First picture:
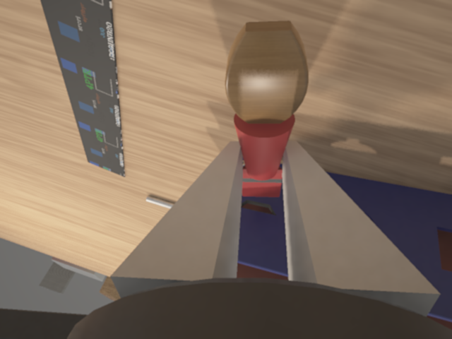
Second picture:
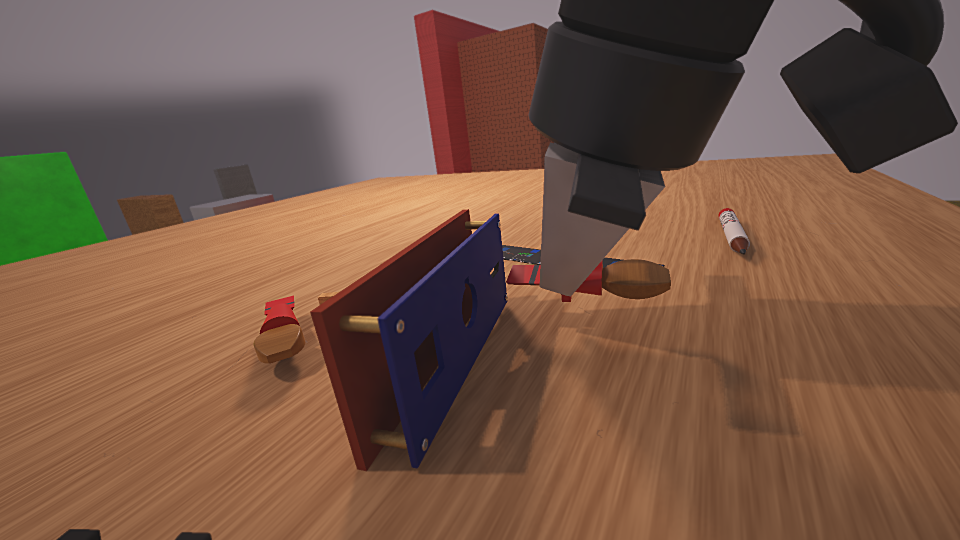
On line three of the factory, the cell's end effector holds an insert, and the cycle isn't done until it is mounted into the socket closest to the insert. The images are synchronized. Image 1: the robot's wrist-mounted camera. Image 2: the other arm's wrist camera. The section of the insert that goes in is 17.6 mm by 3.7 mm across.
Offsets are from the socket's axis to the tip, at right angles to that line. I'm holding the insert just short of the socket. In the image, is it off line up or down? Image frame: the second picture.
down
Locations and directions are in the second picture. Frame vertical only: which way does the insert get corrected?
Toward the top
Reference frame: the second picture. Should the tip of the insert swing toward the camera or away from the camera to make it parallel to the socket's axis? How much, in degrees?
Toward, 1°
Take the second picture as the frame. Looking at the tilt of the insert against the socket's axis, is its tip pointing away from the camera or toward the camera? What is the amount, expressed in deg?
Away, 1°
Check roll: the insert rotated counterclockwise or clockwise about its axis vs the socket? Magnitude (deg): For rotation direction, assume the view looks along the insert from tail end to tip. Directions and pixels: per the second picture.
Counterclockwise, 13°
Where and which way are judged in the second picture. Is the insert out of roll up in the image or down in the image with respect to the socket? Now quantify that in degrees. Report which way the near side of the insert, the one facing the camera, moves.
Down, 13°
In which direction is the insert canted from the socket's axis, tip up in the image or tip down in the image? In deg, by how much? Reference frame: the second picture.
0°
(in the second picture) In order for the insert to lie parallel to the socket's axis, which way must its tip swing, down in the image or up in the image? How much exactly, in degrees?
0°
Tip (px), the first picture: (260, 193)
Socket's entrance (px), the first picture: (257, 206)
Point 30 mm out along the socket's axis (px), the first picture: (256, 172)
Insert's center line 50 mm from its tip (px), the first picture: (264, 118)
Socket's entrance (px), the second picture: (495, 270)
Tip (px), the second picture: (509, 276)
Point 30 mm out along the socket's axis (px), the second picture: (547, 270)
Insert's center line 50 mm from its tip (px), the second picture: (602, 277)
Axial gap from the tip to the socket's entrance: 9 mm
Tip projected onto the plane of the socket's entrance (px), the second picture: (495, 276)
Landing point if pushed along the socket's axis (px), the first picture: (260, 202)
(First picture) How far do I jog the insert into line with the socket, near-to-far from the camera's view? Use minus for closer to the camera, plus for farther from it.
-3 mm
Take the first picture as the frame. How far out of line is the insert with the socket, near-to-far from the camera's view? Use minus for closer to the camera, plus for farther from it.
+3 mm
